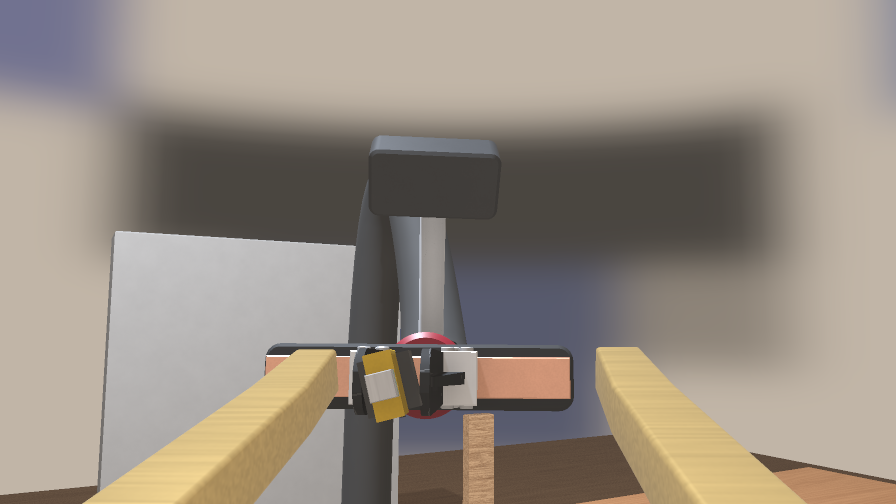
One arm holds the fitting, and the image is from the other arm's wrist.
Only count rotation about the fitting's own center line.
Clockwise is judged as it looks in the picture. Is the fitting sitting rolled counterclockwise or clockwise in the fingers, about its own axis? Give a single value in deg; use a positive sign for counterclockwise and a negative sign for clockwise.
14
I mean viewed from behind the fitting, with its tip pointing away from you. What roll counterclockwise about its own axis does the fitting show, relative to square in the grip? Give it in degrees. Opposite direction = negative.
-14
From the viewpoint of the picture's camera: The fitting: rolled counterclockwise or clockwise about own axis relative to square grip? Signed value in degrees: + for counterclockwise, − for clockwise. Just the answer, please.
14
